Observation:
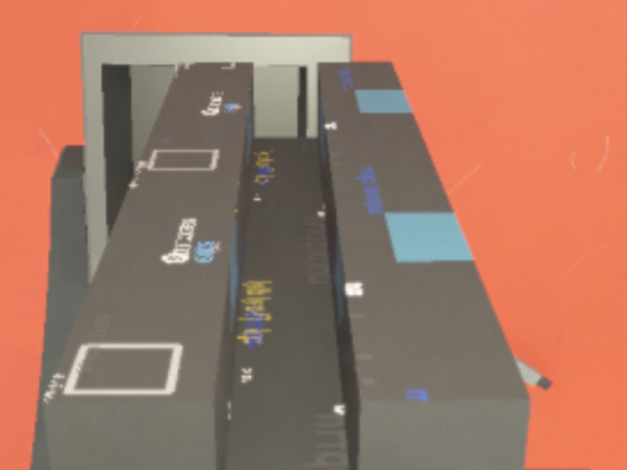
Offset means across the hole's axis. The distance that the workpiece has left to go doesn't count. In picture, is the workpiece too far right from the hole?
Yes

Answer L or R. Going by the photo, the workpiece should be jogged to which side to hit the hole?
L

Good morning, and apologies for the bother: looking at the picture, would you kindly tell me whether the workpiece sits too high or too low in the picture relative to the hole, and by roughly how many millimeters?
Too high, by 1 mm

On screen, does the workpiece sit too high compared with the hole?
Yes

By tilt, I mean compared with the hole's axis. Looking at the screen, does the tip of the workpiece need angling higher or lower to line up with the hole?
Lower

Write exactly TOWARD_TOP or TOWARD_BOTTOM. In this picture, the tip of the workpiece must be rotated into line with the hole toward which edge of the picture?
TOWARD_BOTTOM

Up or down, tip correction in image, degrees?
Down 11°
